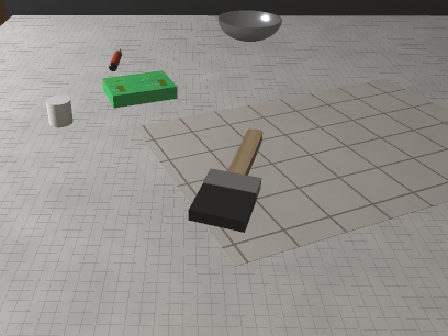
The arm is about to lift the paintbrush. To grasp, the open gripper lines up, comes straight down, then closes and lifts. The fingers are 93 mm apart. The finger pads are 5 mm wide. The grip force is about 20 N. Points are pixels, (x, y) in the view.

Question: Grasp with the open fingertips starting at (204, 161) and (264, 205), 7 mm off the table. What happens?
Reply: It's held firmly, and lifts cleanly.
